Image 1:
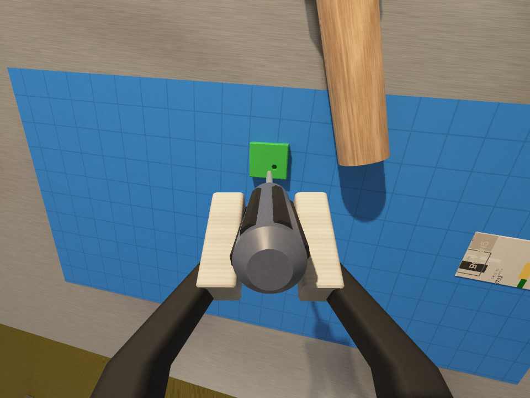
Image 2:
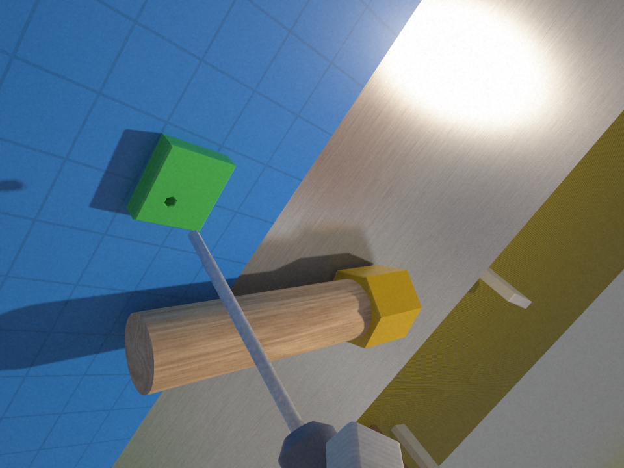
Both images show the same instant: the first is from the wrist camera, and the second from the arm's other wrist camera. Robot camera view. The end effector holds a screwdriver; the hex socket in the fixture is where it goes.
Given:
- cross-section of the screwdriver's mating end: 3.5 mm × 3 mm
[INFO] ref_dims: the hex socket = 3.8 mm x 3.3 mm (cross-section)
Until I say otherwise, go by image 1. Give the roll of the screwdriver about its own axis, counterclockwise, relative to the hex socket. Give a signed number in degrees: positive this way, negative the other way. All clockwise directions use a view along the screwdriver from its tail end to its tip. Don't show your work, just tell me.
3

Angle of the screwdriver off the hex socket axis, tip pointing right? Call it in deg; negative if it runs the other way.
-9

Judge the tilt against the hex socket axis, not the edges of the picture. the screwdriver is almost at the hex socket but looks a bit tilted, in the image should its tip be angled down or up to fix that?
its tip should be angled up.

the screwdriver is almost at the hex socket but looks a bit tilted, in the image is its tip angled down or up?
its tip is angled down.
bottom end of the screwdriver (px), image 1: [269, 173]
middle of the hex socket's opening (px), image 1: [274, 167]
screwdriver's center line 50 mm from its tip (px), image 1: [269, 191]
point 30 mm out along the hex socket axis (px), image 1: [266, 177]
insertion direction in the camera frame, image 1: [0.19, -0.33, 0.93]
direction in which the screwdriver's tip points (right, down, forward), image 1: [0.02, -0.26, 0.96]
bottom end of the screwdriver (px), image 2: [193, 233]
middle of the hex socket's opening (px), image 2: [170, 202]
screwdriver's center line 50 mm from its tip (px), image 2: [271, 379]
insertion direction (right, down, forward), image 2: [-0.54, -0.57, 0.62]
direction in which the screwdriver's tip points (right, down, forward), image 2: [-0.50, -0.70, 0.50]
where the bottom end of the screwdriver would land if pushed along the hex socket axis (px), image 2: [170, 200]
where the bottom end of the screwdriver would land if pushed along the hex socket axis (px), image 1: [273, 167]
